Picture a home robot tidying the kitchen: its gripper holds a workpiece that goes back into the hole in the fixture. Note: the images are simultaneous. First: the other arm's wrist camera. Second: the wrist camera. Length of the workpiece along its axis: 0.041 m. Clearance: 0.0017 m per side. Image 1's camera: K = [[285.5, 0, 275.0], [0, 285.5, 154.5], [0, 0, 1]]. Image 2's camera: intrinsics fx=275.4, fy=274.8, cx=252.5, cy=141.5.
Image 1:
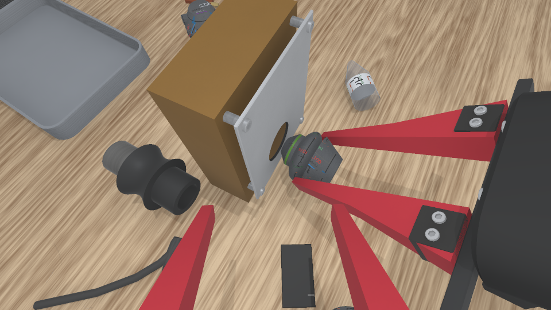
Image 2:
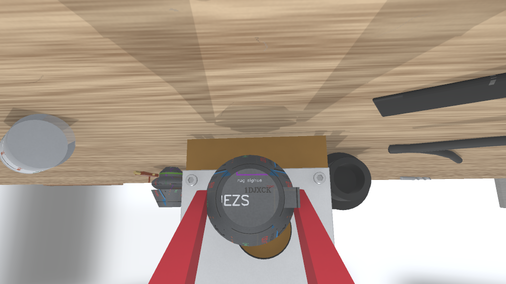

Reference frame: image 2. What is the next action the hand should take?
Tilt the workpiece's back end 4.9 degrees to the left, pivoting on its tip. Shift the workpiece 0.0063 m to the right and 0.0141 m toward the bottom of the picture. Then guide it straight in.
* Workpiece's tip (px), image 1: [285, 145]
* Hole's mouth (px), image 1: [279, 141]
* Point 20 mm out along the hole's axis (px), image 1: [305, 153]
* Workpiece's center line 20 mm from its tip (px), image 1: [309, 158]
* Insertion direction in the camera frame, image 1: [-0.89, -0.40, 0.22]
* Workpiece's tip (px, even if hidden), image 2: [250, 200]
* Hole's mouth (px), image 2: [263, 228]
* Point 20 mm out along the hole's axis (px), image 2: [261, 233]
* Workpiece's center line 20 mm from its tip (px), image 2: [250, 199]
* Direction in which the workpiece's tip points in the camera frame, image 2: [-0.01, 0.24, 0.97]
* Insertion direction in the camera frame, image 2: [0.08, 0.21, 0.97]
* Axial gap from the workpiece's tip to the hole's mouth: 0.0019 m
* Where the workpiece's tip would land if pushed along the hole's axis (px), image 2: [250, 200]
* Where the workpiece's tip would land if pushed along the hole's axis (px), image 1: [283, 144]
